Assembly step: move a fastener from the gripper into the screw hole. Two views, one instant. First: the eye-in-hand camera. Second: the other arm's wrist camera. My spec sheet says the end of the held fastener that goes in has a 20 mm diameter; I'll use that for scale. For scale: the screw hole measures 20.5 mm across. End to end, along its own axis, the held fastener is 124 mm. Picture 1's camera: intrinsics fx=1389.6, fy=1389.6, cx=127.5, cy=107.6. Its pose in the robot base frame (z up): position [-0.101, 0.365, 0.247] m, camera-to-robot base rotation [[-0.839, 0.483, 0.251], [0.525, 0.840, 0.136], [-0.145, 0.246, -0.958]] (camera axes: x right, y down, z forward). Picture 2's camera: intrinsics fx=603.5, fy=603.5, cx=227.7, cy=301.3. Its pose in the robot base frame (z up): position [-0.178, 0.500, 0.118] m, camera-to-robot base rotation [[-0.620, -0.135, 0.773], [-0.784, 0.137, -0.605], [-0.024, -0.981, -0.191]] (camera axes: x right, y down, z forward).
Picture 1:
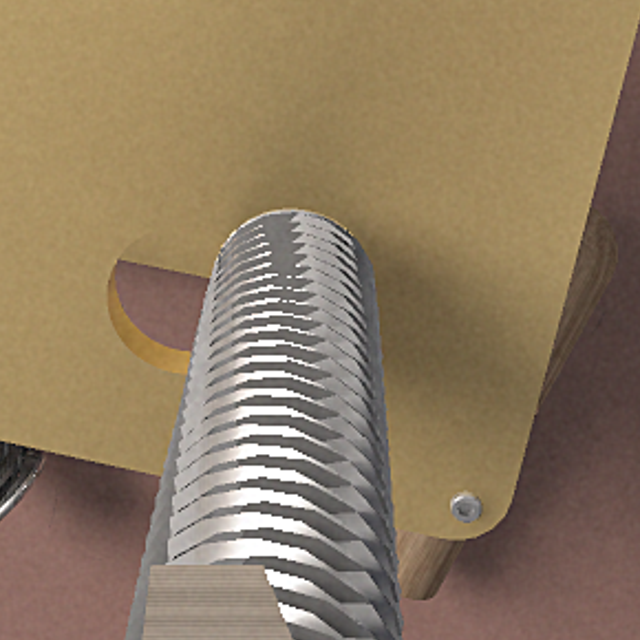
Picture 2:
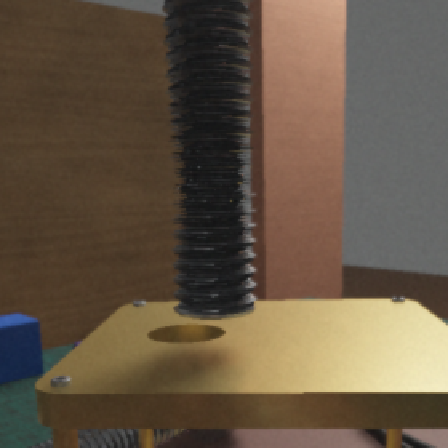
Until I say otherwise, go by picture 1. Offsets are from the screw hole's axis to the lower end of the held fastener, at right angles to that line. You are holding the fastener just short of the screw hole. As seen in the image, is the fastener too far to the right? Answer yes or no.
Yes
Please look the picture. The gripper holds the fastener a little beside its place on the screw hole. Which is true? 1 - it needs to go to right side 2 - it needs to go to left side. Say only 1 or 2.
2
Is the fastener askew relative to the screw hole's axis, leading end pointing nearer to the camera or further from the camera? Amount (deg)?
0 degrees
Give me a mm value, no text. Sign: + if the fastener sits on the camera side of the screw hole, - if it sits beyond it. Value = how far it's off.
8.6
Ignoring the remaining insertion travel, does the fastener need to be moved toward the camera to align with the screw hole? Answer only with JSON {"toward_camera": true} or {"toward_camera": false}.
{"toward_camera": false}
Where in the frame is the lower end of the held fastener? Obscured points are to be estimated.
[292, 282]
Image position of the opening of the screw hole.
[185, 300]
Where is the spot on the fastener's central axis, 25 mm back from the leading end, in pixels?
[285, 370]
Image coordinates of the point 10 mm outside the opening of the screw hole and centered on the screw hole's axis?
[176, 331]
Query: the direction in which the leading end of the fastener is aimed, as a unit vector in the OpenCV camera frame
[0.14, -0.24, 0.96]
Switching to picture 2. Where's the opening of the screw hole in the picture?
[186, 333]
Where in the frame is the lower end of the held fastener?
[215, 311]
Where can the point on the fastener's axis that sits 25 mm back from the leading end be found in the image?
[212, 205]
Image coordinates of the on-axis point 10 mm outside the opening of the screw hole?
[184, 295]
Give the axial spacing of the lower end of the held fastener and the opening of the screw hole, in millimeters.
8.4
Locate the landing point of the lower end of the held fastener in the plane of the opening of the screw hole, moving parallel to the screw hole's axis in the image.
[216, 345]
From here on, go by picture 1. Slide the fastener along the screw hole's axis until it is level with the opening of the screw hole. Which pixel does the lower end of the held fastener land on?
[294, 258]
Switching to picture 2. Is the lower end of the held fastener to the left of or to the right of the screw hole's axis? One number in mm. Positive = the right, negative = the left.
+7.3
